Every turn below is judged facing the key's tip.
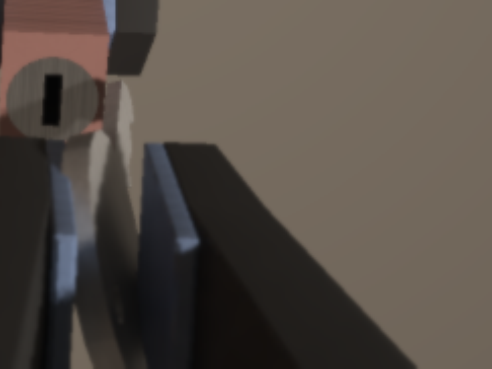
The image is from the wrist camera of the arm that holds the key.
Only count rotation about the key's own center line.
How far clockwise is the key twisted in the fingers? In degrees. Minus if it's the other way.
19
